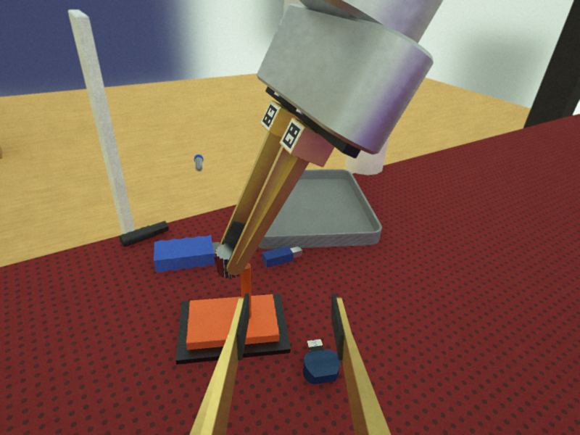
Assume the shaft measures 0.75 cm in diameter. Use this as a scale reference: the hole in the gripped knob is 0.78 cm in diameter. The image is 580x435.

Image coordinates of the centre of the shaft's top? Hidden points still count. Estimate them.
(245, 265)
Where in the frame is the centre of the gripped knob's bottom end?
(229, 269)
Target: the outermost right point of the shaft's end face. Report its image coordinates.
(250, 265)
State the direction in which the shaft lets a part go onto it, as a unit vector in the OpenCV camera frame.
[-0.05, 0.83, 0.55]
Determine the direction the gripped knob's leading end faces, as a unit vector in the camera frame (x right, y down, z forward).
[-0.05, 0.80, 0.59]
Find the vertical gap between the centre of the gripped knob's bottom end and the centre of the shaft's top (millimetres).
1.4
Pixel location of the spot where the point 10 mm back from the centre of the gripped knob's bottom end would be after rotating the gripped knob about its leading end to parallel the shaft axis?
(229, 259)
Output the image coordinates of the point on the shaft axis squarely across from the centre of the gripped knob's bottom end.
(245, 264)
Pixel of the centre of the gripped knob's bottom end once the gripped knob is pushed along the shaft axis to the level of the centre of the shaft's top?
(229, 271)
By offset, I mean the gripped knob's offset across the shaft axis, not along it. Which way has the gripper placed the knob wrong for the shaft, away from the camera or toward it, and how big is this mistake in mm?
Toward the camera, 5.2 mm.
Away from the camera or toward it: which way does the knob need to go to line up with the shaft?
away
